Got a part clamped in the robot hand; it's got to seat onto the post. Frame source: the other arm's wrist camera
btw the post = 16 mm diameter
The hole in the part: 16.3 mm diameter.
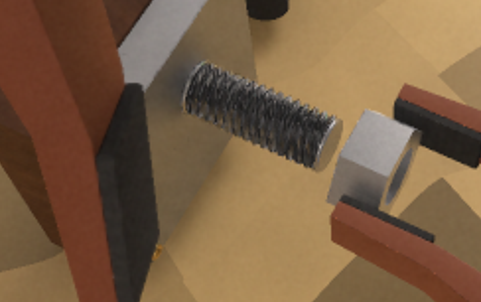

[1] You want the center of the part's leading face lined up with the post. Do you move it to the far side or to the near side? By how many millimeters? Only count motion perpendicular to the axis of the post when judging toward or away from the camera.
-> Hard to tell from this view: somewhere between 4 mm to the near side and 6 mm to the far side. I'd look again from closer, or from another side.
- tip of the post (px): (330,146)
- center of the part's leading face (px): (351,155)
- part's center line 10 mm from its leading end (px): (386,171)
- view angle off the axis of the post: 77 deg
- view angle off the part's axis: 78 deg
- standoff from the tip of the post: 6 mm
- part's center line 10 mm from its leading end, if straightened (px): (386,171)
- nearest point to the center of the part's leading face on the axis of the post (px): (351,155)
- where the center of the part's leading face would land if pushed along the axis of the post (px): (330,146)
